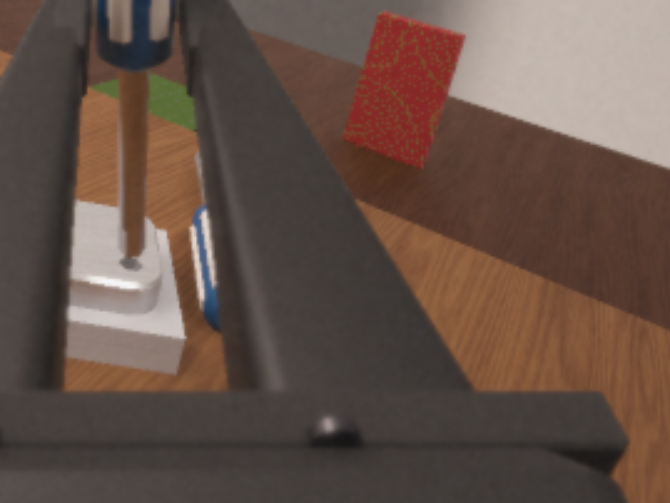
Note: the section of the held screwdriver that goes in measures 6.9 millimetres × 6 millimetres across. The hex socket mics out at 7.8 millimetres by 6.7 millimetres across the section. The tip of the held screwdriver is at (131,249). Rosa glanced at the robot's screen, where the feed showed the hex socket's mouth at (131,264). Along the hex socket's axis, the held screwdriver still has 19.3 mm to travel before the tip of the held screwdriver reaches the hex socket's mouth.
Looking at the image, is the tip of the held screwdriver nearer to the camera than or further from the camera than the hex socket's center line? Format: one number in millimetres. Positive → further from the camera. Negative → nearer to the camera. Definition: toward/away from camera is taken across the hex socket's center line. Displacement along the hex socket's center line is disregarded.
-26.3

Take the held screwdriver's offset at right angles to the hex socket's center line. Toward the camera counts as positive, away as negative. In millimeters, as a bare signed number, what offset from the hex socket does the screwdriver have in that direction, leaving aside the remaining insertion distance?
26.3

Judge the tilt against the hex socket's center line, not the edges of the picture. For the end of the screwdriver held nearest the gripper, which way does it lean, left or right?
left

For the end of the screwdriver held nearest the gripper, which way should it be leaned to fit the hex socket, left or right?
right

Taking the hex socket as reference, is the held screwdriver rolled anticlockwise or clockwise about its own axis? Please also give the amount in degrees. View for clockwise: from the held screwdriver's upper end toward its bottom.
Can't tell exactly from this view: probably between 19.0 degrees clockwise and 25.0 degrees anticlockwise. A closer look or another angle would help.

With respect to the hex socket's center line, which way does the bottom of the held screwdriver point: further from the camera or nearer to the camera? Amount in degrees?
19.8 degrees further

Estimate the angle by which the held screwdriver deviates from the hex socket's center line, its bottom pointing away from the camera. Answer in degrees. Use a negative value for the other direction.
19.8

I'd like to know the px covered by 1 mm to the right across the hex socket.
3.4

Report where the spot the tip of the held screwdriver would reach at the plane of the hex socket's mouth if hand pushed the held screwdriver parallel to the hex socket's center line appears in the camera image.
(117,313)

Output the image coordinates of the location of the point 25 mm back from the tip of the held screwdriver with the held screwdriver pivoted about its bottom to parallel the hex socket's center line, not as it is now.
(152,162)
